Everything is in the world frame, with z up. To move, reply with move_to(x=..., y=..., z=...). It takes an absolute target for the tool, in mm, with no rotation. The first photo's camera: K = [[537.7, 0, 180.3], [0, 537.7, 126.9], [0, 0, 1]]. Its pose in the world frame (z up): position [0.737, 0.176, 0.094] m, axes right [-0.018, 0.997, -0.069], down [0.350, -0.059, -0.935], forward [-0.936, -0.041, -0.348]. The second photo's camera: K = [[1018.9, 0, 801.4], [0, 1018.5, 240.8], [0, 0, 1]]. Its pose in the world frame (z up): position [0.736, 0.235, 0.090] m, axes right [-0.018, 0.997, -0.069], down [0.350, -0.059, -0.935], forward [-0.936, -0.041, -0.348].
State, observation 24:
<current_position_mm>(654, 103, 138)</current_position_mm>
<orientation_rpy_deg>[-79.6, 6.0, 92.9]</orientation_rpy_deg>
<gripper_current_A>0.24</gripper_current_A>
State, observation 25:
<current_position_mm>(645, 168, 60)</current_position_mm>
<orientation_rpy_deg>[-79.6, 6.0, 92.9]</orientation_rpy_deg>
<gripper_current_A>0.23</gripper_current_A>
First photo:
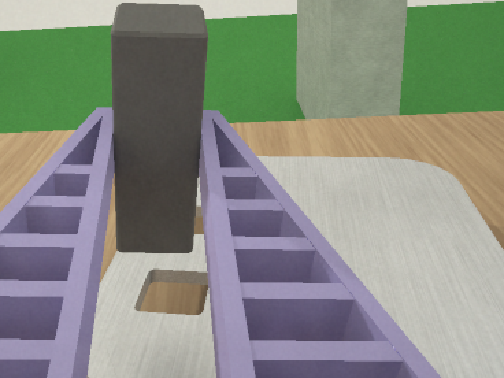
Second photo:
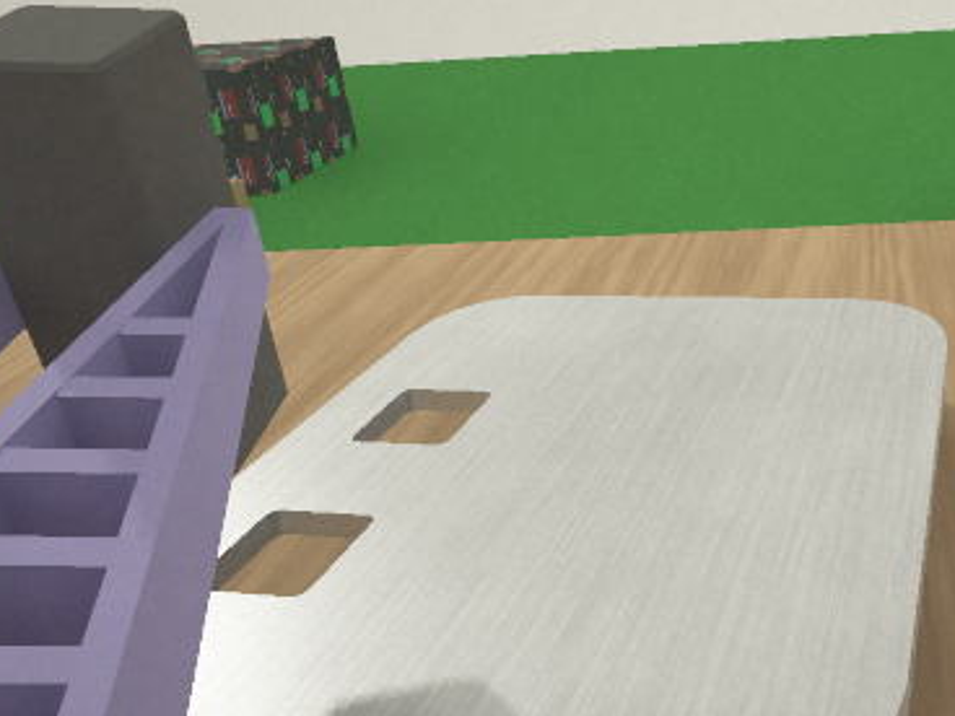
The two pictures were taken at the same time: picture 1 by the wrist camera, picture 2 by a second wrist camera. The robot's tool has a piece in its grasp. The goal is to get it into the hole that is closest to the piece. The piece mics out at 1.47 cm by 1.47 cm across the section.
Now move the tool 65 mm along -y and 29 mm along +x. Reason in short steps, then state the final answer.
Now at (645, 168, 60)
Move by (29, -65, 0)
x: 645 + 29 = 674
y: 168 - 65 = 103
z: 60 + 0 = 60
Final answer: move_to(x=674, y=103, z=60)
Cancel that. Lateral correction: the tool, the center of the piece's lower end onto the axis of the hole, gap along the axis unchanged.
move_to(x=639, y=170, z=60)
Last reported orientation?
[-79.6, 6.0, 92.9]
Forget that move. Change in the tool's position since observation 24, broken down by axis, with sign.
(-9, 65, -78)
